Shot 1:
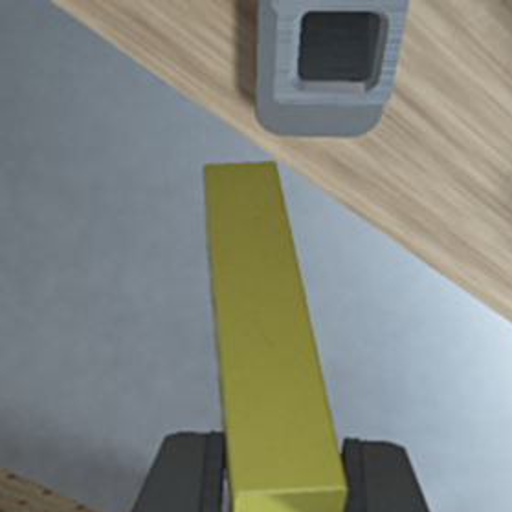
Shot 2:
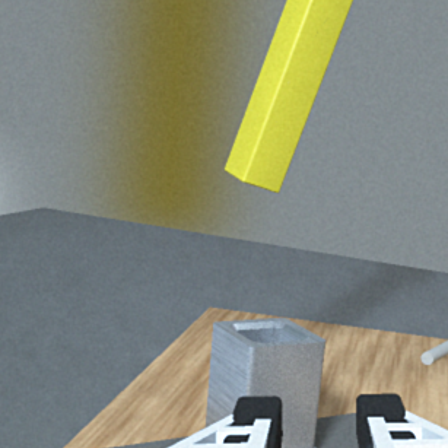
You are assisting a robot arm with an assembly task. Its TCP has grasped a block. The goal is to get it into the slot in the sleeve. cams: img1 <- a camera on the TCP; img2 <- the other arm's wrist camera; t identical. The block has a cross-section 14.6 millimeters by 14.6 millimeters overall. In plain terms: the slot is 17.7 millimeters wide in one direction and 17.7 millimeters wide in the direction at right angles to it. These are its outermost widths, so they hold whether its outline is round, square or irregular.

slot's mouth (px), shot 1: (337, 52)
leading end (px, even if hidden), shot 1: (239, 195)
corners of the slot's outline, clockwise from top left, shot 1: (301, 15), (382, 16), (370, 87), (295, 85)
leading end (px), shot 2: (251, 181)
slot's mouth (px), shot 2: (269, 331)
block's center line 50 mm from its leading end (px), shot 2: (307, 34)
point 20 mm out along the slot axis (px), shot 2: (274, 271)
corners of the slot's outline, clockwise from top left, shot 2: (232, 325), (279, 322), (306, 337), (258, 341)
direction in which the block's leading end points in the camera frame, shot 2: [-0.37, 0.90, 0.20]
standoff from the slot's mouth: 45.5 mm
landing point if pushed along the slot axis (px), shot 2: (239, 314)
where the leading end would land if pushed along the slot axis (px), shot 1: (250, 52)

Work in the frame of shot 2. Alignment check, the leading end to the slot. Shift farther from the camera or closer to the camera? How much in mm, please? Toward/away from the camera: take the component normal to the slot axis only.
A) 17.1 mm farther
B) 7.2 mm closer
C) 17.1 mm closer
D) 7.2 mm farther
C

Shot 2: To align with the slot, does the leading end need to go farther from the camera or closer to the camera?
closer

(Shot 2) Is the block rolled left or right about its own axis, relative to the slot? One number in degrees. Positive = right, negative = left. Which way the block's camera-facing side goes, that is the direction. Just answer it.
0

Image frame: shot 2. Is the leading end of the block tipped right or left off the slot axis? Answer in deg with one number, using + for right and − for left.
-16

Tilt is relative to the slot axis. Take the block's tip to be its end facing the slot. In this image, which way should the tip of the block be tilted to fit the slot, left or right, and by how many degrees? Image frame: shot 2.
Right, 16 degrees

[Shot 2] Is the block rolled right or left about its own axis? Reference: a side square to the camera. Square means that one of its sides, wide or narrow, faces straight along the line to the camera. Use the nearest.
right
